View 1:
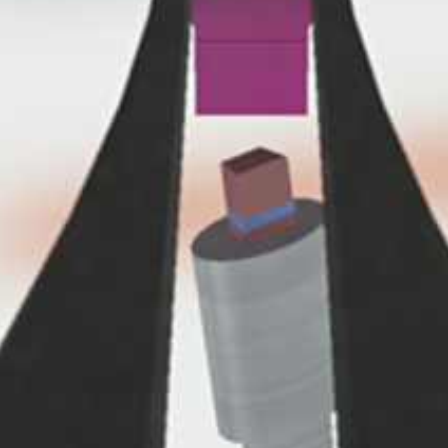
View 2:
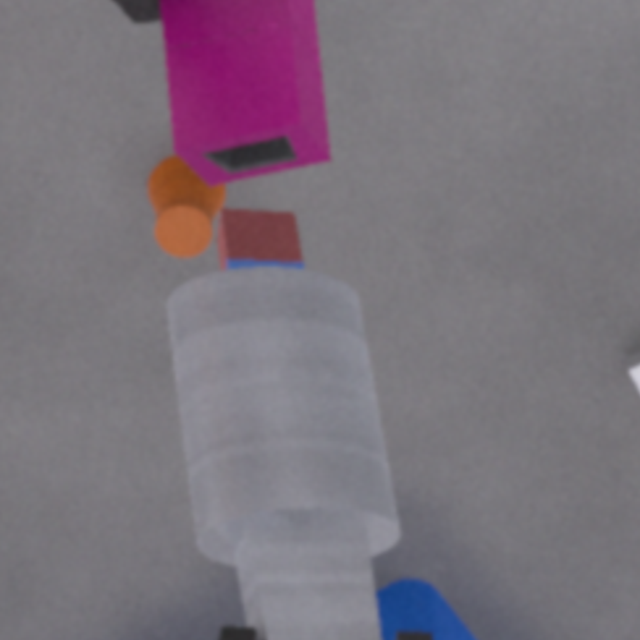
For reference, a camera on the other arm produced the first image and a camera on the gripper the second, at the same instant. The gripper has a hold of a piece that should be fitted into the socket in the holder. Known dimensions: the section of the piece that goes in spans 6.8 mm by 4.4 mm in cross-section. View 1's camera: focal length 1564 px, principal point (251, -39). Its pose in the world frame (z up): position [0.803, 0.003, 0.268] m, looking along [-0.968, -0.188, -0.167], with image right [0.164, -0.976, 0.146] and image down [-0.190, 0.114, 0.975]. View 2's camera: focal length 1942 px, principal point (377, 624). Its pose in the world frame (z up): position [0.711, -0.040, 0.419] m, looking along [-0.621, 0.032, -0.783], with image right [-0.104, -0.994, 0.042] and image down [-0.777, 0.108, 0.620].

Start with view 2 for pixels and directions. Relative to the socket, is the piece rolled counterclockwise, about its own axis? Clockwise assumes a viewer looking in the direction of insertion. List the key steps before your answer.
Across its tip, its midline runs from (215, 222) to (287, 226)
Matched to the socket, that would run from (217, 235) to (286, 213)
So it's rolled about 35° clockwise
Answer: No

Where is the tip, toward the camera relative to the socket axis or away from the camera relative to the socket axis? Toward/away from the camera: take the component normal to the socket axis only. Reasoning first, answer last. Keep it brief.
View 2: tip at (251, 224), socket at (254, 156)
View 1: tip at (251, 159), socket at (251, 89)
Let g be the gap along the axis, d the offset away from view 2's camera, and s the offset to the right in view 2
s ≈ -0.8 mm
In view 2 it looks 5.9 mm out along the axis: 0.92 g + 0.39 d = 5.9
In view 1 it looks 7.6 mm out along the axis: 0.8 g - 0.57 d - 0.17 s = 7.6
Solving: g = 7.5 mm, d = -2.6 mm
Answer: Toward

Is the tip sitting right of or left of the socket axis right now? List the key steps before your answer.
Tip at (251, 224), socket at (254, 156)
Gap along the axis ≈ 7.5 mm
Pushed straight in, it lands at (243, 145)
Its miss has a component of 9.0 px left
Scale that way ≈ 11.12 px/mm
Offset = 9.0 / 11.12 = 0.8 mm
Answer: Left

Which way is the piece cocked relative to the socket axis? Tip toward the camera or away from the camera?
Away
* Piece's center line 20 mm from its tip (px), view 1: (271, 318)
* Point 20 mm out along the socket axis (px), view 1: (251, 229)
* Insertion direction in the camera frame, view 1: [0.00, -0.85, -0.53]
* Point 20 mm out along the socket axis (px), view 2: (275, 367)
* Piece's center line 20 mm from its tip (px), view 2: (281, 417)
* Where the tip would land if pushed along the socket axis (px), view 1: (251, 104)
